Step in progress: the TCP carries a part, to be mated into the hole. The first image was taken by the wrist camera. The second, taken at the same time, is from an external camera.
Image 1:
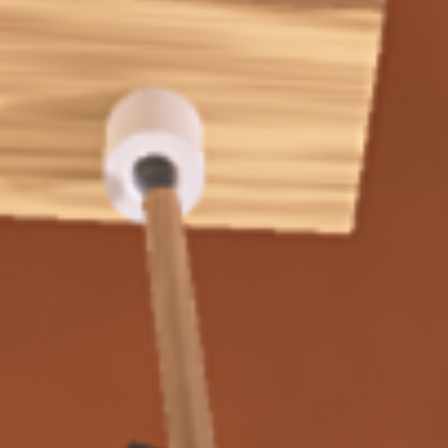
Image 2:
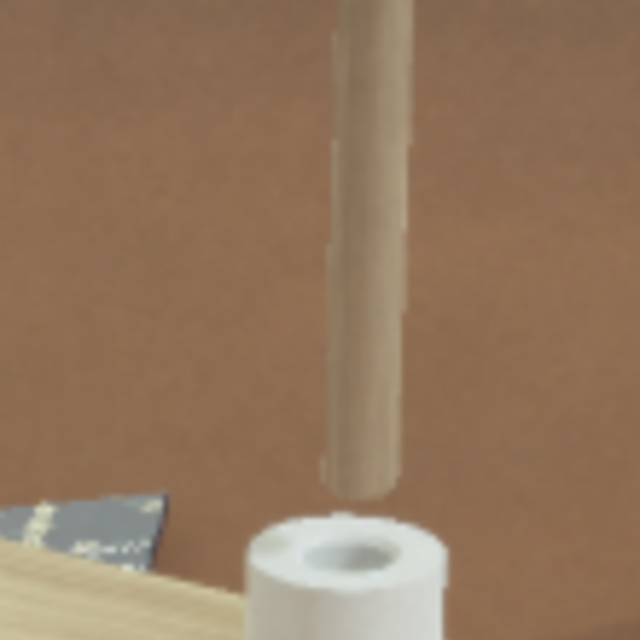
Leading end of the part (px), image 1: [160, 200]
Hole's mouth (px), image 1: [153, 178]
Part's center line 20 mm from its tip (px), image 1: [175, 314]
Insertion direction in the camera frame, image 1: [0.00, -0.60, 0.80]
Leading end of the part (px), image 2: [360, 484]
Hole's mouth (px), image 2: [347, 552]
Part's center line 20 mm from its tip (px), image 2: [368, 215]
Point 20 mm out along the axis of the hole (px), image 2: [361, 260]
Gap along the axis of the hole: 5.0 mm
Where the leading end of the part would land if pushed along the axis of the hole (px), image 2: [356, 556]
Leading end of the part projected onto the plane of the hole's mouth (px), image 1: [160, 181]
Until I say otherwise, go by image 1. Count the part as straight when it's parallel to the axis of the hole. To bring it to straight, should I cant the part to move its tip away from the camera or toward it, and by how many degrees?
Tip away from the camera, 11°
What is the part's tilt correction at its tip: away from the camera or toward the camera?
The tip needs 11° away from the camera.
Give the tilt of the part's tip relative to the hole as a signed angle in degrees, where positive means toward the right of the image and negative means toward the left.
-4°
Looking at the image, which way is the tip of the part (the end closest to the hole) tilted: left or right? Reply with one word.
left
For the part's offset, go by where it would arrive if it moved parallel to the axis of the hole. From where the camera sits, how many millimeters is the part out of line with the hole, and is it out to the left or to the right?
0.8 mm, to the right
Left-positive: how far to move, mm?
0.8 mm
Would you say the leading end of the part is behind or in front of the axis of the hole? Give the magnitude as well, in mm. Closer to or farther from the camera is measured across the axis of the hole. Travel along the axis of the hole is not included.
0.4 mm behind
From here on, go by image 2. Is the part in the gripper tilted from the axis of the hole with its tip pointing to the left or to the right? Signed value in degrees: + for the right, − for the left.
1
